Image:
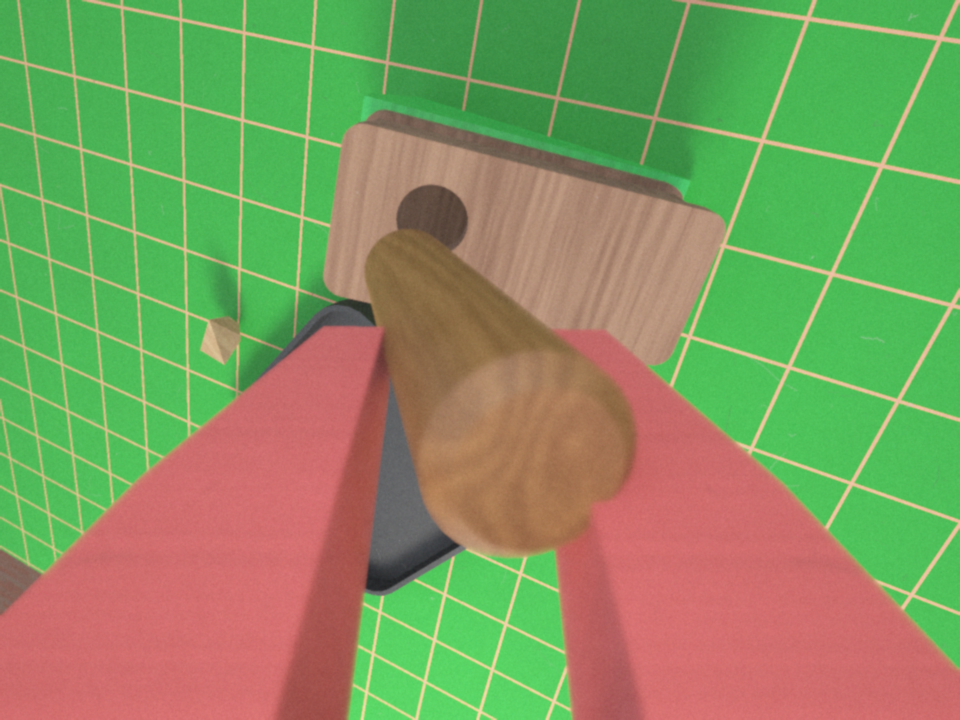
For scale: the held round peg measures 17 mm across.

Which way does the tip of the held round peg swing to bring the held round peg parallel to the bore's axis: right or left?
right
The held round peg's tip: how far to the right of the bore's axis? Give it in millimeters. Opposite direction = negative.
-2.7
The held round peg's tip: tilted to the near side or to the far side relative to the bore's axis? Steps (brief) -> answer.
Tip at [407, 271]
50 mm back along its center line: [455, 343]
If it were straight, that would be at [370, 402]
The difference has a component of 70.2 px to the near side
At about 7.16 px/mm, that's 70.2 / 7.16 = 9.8 mm
Its rear end leans asin(9.8 / 50) = 11° that way, so its tip points to the far side
Answer: far side
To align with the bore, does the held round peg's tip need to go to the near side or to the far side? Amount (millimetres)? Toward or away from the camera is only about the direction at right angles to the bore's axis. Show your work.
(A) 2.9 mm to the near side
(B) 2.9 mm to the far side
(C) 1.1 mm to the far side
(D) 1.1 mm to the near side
Tip at [407, 271], bore at [432, 221]
Gap along the axis ≈ 31.4 mm
Pushed straight in, it lands at [418, 229]
Its miss has a component of 11.5 px to the far side
Scale that way ≈ 4.01 px/mm
Offset = 11.5 / 4.01 = 2.9 mm
Answer: A
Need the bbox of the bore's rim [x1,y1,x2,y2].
[396, 184, 467, 255]
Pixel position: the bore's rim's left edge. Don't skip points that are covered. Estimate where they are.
[397, 211]
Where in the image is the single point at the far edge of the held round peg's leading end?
[400, 302]
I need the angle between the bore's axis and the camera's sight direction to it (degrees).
15 degrees
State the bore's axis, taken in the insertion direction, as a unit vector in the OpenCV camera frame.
[0.00, -0.45, 0.89]
